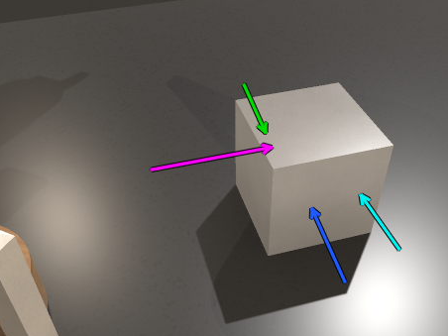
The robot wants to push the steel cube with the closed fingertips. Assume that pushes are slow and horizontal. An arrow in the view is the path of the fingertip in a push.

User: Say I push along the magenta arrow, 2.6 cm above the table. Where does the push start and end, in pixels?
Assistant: From (151, 169) to (271, 147)

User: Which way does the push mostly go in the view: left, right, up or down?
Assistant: right

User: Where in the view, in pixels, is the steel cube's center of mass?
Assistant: (304, 167)

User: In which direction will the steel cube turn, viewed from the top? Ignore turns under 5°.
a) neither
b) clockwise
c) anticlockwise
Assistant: b
